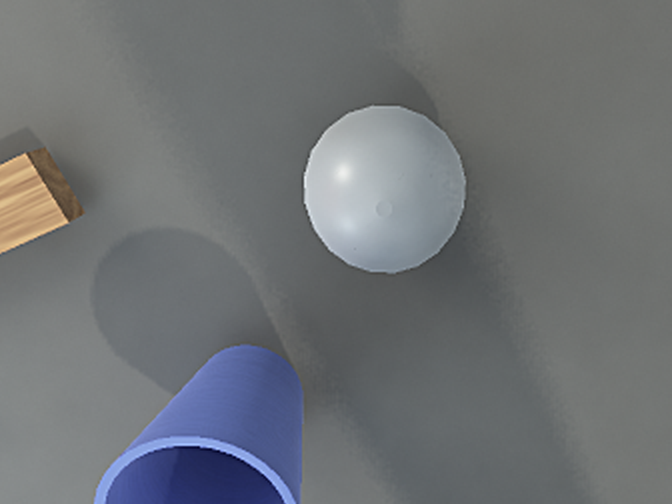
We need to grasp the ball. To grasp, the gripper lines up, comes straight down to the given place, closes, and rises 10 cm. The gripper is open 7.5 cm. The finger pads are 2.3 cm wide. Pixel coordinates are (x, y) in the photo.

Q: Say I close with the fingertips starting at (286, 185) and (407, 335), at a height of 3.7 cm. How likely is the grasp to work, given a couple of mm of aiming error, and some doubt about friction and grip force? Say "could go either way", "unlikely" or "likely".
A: unlikely
